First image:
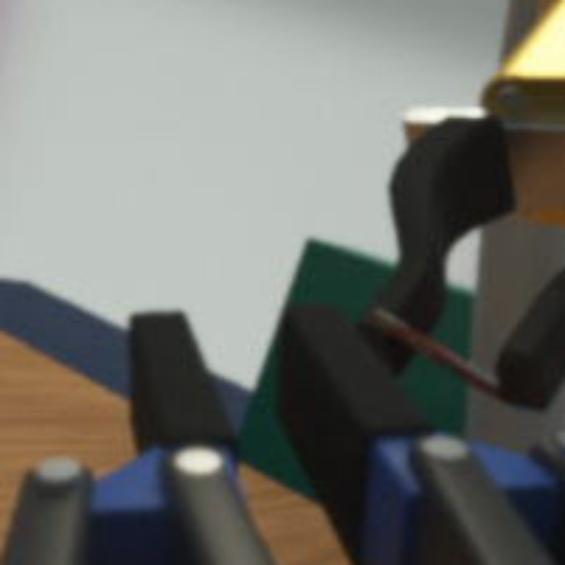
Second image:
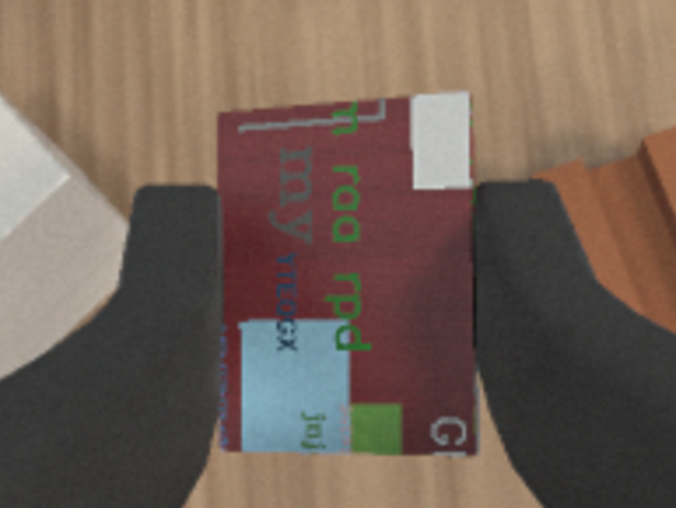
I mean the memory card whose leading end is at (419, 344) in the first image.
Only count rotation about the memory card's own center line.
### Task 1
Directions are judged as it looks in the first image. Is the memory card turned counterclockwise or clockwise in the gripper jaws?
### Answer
clockwise
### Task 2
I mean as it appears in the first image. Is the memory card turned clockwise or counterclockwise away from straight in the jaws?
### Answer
clockwise
